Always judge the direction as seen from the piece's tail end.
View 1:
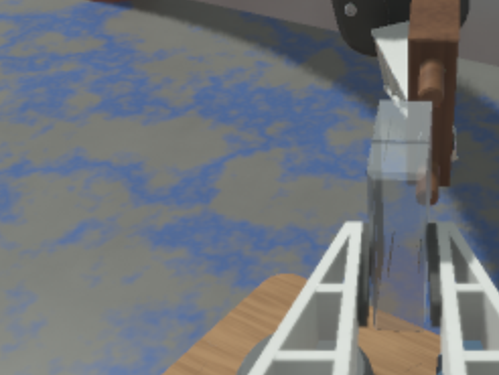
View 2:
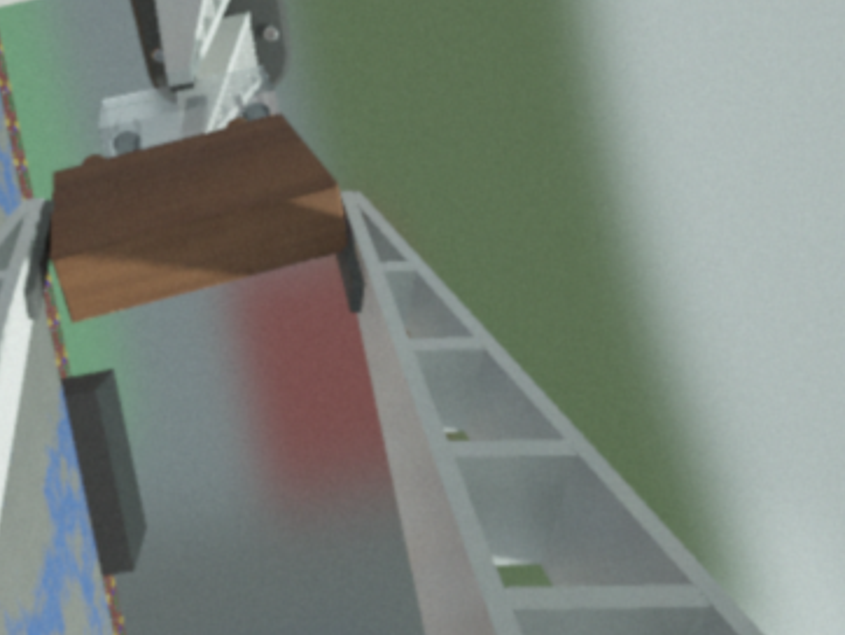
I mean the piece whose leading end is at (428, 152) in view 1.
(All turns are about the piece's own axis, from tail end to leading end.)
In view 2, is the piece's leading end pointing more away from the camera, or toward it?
away
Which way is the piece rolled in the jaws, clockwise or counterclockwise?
counterclockwise
